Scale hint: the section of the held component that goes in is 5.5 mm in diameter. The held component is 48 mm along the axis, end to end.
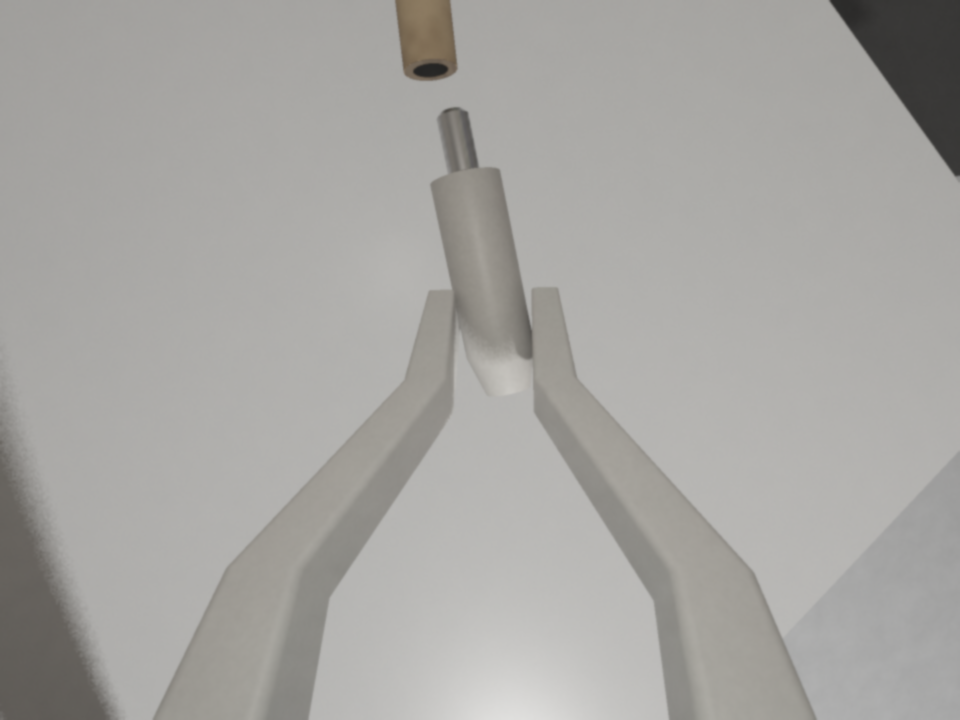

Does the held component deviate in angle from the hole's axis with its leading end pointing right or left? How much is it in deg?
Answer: Left, 5°
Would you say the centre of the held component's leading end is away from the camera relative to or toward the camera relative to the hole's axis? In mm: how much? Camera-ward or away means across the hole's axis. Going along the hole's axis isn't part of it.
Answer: Toward, 3.1 mm
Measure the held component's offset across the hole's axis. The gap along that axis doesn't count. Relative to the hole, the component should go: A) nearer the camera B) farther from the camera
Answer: B
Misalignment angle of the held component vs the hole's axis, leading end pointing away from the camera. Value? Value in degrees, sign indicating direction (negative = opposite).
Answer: 0
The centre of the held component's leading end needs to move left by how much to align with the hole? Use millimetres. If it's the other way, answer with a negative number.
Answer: 2.7
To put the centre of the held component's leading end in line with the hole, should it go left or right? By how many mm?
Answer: Left, 2.7 mm
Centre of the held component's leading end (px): [451, 111]
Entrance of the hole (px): [430, 70]
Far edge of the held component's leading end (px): [451, 115]
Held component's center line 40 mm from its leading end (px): [499, 346]
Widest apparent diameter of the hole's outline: 36 px
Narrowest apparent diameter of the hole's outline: 15 px
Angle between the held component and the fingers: 46°
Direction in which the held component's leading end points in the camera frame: [-0.20, -0.97, -0.11]
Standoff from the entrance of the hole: 8.0 mm
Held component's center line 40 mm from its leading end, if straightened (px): [478, 349]
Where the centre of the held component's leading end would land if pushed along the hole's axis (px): [445, 61]
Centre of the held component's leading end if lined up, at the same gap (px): [436, 119]
